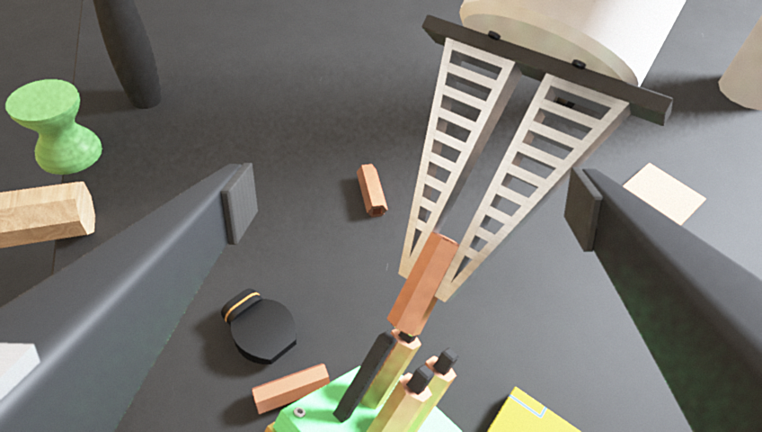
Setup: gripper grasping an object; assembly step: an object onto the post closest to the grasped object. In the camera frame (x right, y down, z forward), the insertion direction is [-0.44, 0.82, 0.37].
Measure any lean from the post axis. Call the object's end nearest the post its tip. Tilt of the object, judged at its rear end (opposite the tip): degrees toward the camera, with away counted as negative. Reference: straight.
-15°

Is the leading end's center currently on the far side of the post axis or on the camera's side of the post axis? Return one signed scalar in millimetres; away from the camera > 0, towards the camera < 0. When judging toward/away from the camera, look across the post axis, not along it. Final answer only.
-3.0

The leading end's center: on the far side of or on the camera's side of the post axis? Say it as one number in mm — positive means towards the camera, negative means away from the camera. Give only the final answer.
3.0

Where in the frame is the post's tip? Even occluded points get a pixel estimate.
[388, 336]

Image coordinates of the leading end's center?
[403, 327]

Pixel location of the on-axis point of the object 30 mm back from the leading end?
[436, 261]

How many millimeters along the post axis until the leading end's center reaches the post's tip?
9.1 mm

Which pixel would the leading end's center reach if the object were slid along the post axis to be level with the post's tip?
[393, 343]

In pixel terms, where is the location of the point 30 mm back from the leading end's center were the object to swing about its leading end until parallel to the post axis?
[438, 268]
